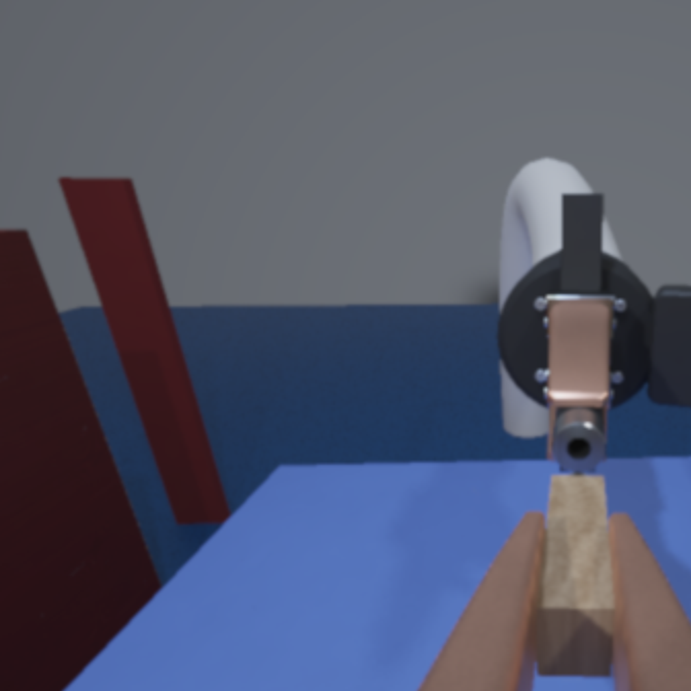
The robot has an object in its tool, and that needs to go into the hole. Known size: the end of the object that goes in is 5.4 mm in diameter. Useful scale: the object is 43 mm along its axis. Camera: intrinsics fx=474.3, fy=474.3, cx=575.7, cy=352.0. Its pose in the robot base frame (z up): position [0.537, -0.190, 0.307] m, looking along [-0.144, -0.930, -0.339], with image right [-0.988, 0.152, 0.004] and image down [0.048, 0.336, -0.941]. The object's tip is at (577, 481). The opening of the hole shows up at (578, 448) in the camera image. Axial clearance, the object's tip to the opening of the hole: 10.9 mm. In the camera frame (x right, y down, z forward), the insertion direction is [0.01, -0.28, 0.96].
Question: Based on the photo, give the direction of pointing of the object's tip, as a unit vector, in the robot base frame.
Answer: [-0.16, -0.98, -0.07]
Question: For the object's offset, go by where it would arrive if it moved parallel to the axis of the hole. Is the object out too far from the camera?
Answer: Yes
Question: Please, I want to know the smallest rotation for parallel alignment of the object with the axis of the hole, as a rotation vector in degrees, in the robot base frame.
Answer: [0, 0, 0]
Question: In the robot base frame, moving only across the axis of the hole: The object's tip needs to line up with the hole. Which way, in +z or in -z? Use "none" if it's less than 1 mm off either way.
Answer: +z
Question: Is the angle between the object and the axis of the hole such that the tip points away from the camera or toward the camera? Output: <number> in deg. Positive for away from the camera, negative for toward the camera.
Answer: 0
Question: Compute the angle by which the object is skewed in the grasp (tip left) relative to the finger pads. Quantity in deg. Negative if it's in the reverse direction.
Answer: 0
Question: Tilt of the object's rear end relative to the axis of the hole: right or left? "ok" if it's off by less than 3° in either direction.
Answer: ok
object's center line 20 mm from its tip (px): (576, 538)
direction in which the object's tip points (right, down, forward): [0.01, -0.27, 0.96]
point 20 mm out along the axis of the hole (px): (578, 494)
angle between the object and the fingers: 6°
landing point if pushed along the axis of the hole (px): (577, 457)
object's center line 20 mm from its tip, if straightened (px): (576, 539)
